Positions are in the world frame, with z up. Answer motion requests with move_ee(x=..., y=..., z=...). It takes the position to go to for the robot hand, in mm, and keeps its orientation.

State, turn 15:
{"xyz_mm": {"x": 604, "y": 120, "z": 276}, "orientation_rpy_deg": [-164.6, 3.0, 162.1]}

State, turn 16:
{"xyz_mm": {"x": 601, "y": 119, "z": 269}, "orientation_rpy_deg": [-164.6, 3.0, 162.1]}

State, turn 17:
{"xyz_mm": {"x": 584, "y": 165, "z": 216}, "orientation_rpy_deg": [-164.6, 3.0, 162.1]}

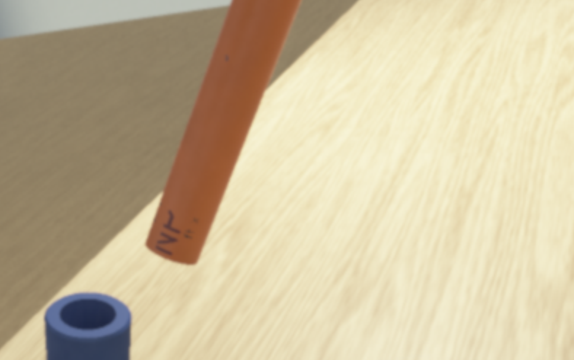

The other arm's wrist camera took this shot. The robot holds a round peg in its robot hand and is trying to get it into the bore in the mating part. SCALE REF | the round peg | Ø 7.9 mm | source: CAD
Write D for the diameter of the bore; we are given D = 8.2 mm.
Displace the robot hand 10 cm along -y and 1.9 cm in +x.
move_ee(x=603, y=65, z=216)
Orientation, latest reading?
[-164.6, 3.0, 162.1]
